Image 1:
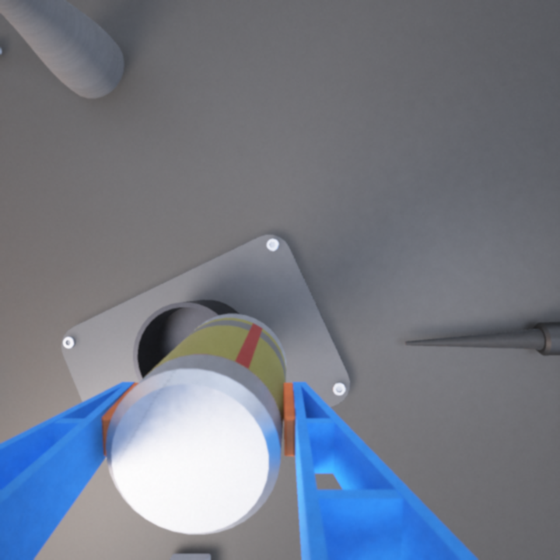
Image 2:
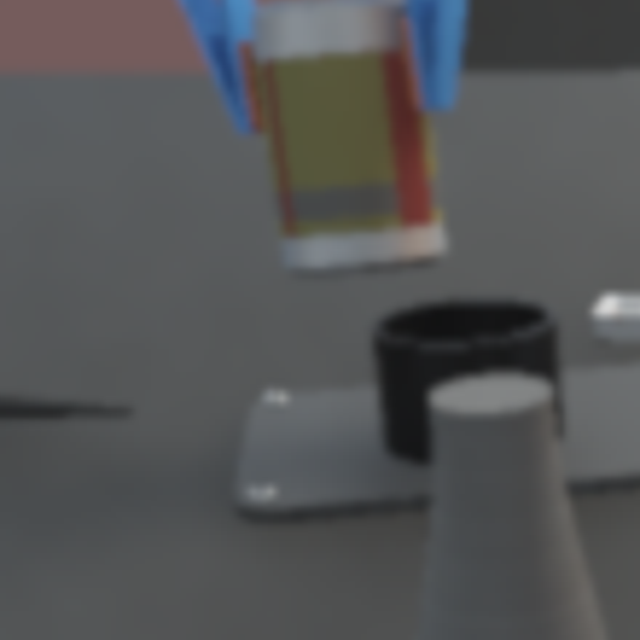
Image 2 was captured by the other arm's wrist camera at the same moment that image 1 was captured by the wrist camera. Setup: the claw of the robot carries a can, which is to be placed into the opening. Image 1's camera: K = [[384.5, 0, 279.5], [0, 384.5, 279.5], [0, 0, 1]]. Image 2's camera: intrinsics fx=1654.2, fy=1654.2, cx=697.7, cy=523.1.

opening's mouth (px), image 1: x=184, y=356
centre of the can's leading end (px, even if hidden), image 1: x=234, y=363
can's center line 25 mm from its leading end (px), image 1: x=218, y=398
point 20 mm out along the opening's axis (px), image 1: x=158, y=369
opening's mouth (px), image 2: x=464, y=319
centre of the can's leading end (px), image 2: x=366, y=268
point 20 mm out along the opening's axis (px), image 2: x=455, y=219
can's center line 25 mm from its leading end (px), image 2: x=350, y=139
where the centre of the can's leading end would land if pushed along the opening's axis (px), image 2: x=371, y=316
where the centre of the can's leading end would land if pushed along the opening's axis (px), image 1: x=242, y=357
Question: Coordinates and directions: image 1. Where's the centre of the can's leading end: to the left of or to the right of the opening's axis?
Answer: right
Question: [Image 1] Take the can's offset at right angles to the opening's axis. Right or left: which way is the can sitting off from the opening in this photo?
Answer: right
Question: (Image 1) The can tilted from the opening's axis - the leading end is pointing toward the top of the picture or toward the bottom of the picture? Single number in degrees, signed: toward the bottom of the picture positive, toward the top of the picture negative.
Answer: -8
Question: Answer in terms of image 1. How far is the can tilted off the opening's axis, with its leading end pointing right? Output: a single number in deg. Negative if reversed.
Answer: -5
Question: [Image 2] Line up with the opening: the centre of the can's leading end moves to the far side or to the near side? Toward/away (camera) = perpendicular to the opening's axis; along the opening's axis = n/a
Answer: near side
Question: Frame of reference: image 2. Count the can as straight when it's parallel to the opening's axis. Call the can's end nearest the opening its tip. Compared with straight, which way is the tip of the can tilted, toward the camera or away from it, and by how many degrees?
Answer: Toward the camera, 9°
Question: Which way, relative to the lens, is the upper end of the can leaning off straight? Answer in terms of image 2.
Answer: Away from the lens
